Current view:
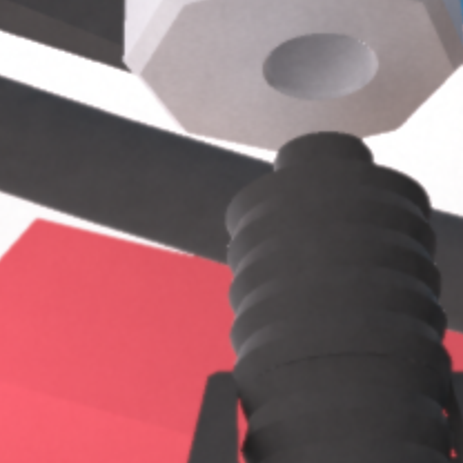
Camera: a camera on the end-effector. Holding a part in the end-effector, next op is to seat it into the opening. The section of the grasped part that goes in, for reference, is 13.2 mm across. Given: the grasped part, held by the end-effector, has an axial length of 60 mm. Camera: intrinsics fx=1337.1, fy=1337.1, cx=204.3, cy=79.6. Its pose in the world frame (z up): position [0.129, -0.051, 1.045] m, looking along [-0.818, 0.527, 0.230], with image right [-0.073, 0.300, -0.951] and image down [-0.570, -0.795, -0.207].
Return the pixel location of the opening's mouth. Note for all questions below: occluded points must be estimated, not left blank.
(320, 67)
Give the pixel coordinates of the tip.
(323, 157)
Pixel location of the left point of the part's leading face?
(275, 160)
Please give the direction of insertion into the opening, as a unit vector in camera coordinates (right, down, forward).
[-0.01, -0.82, 0.57]
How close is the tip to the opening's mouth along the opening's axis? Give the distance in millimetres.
7.9 mm
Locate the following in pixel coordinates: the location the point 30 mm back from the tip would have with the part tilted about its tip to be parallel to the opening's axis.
(338, 375)
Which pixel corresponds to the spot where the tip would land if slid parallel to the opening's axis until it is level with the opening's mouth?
(320, 106)
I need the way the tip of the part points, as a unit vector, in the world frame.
[0.00, 0.95, 0.32]
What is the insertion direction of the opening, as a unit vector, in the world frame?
[0.00, 0.95, 0.31]
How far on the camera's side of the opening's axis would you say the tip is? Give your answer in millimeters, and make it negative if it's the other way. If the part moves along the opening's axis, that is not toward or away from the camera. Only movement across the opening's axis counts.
-9.0
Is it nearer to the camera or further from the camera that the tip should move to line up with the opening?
Nearer
